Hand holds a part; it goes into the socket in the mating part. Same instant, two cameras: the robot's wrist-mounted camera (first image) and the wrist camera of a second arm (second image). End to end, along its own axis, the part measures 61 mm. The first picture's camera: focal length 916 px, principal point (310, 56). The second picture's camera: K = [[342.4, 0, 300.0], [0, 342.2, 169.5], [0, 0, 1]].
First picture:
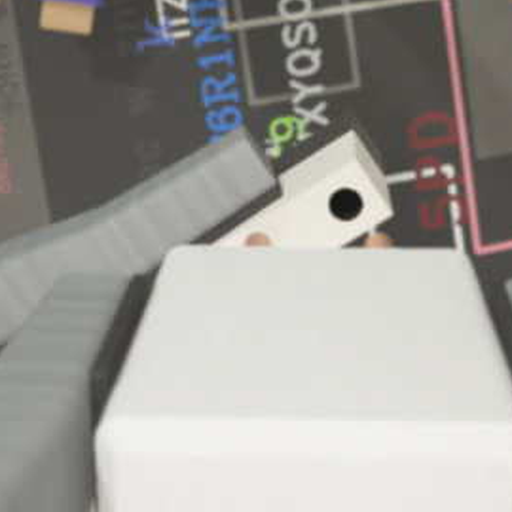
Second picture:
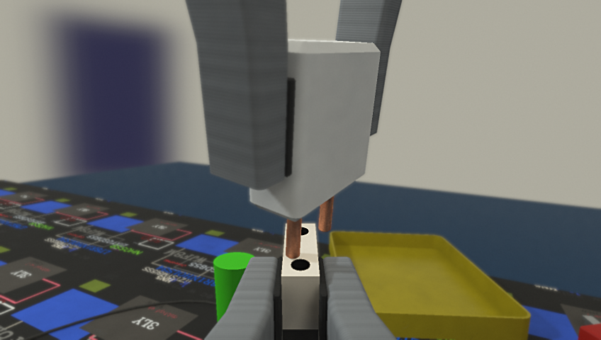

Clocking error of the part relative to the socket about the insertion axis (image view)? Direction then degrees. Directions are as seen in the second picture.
CW 34.1 deg

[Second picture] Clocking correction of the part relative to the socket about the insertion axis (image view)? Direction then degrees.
CCW 34.1 deg

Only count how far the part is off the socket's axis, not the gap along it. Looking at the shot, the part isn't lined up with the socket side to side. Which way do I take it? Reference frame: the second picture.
Left

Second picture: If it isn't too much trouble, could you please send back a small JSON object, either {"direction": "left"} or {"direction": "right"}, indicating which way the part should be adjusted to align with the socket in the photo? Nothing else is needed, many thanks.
{"direction": "left"}

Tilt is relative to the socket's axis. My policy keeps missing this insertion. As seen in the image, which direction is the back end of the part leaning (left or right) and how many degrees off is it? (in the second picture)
Right, 2.8 degrees

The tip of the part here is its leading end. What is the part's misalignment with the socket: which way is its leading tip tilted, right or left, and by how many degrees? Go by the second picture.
Left, 2.8 degrees

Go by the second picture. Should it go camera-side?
Yes.

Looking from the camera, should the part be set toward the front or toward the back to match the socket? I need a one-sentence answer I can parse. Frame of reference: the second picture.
It should be set toward the front.

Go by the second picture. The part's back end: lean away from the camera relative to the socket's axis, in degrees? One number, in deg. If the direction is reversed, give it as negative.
-1.2
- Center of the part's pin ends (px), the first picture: (317, 244)
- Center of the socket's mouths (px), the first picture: (295, 236)
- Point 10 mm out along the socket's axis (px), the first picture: (292, 260)
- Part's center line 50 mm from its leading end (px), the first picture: (315, 443)
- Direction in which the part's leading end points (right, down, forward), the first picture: [0.01, -0.22, 0.98]
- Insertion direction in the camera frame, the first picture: [0.02, -0.16, 0.99]
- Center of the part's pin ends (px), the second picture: (309, 241)
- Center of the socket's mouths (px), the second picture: (300, 246)
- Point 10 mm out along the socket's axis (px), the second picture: (300, 218)
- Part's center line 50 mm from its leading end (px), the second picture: (320, 83)
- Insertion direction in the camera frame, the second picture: [0.00, 0.94, 0.35]
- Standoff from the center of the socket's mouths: 0 mm
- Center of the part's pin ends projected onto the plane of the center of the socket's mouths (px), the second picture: (309, 242)
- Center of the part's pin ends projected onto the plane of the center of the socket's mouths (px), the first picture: (317, 243)
